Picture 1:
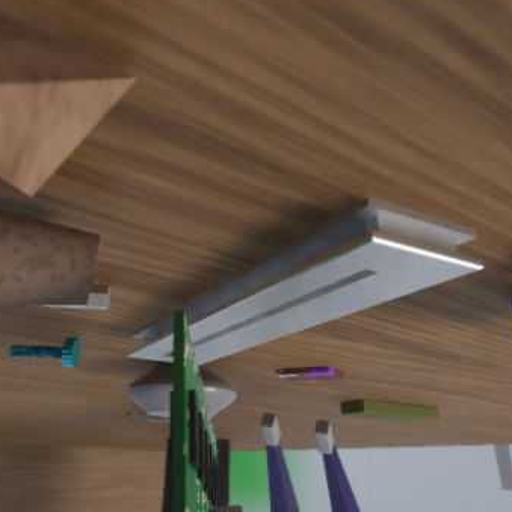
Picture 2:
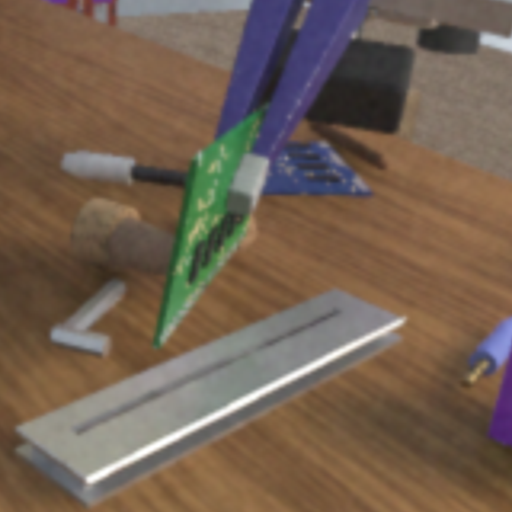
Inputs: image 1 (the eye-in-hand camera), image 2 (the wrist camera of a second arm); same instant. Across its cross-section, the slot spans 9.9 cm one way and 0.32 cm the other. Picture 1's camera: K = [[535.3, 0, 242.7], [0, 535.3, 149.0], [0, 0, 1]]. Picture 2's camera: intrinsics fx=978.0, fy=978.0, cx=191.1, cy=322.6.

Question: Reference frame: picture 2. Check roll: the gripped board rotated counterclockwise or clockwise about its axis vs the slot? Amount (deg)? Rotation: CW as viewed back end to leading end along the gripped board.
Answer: 30° counterclockwise
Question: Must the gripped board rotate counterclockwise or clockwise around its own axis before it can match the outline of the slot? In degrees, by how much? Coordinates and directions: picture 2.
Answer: 30° clockwise
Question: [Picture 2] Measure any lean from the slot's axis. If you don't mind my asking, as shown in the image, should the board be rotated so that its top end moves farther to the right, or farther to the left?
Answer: Its top end should move 7° farther to the left.
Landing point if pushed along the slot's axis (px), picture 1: (206, 315)
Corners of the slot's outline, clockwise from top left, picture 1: (162, 355), (361, 270), (374, 273), (171, 356)
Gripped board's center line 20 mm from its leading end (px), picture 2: (223, 209)
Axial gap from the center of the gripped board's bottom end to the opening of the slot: 1.74 cm
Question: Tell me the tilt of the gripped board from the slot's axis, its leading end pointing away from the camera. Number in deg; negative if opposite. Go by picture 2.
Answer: -6
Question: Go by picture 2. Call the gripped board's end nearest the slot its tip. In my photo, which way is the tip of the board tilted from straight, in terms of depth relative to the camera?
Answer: Toward the camera
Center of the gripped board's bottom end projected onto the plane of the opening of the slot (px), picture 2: (201, 341)
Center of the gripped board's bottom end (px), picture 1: (201, 395)
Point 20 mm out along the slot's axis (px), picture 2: (230, 293)
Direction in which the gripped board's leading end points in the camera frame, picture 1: [-0.08, -0.78, 0.62]
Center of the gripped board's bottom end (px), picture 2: (206, 282)
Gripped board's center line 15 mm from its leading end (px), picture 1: (203, 474)
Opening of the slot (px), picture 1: (240, 325)
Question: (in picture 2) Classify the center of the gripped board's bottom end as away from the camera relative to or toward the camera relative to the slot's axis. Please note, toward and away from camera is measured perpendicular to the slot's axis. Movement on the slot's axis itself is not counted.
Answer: Away
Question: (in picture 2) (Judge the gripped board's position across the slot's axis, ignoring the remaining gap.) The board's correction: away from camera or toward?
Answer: Toward the camera.
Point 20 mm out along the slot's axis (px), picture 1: (238, 413)
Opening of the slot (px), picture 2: (222, 362)
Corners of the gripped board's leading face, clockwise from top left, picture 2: (238, 237), (243, 239), (161, 345), (154, 343)
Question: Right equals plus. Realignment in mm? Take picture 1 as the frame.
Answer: 8.4 mm
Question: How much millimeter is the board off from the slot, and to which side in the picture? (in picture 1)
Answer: 8.4 mm to the left
